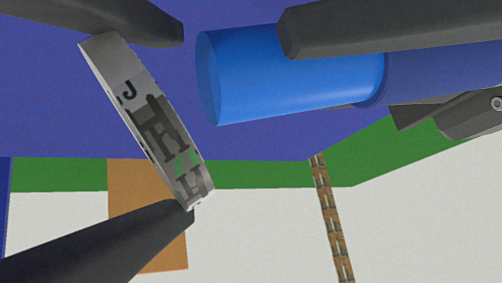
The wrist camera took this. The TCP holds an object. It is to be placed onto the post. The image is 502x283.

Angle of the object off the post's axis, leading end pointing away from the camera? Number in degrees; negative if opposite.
1
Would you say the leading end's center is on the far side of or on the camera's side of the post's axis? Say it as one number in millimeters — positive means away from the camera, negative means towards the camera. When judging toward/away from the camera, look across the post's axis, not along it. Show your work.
Leading end at (159, 111), post at (206, 79)
Gap along the axis ≈ 12.0 mm
Pushed straight on, it lands at (202, 105)
Its miss has a component of 8.3 px away from the camera
Scale that way ≈ 0.85 px/mm
Offset = 8.3 / 0.85 = 9.8 mm
Answer: 9.8
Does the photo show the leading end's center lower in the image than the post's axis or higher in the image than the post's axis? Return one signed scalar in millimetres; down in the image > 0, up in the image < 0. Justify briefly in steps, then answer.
Leading end at (159, 111), post at (206, 79)
Gap along the axis ≈ 12.0 mm
Pushed straight on, it lands at (202, 105)
Its miss has a component of 24.5 px down in the image
Scale that way ≈ 3.79 px/mm
Offset = 24.5 / 3.79 = 6.5 mm
Answer: 6.5
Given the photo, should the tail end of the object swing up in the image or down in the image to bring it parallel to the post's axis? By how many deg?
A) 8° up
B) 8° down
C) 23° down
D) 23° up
D
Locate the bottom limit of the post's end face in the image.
(214, 126)
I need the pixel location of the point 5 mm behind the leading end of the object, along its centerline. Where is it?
(143, 121)
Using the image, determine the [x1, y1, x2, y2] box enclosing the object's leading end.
[107, 26, 215, 193]
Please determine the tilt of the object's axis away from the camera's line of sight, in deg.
84°
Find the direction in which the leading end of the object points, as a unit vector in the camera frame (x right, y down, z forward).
[0.82, -0.53, 0.21]
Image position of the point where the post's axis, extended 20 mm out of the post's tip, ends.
(127, 91)
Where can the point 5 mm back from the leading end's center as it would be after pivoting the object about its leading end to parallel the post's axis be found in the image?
(141, 114)
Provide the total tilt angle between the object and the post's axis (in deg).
23°
